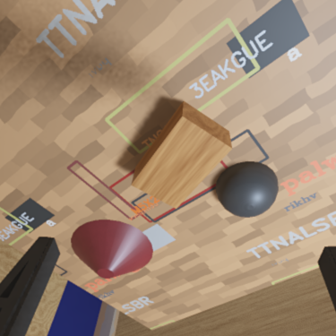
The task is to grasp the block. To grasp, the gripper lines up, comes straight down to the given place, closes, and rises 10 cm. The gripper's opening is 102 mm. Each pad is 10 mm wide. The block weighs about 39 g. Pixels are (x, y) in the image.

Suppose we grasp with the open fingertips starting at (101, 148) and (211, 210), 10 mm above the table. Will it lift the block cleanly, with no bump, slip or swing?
Yes
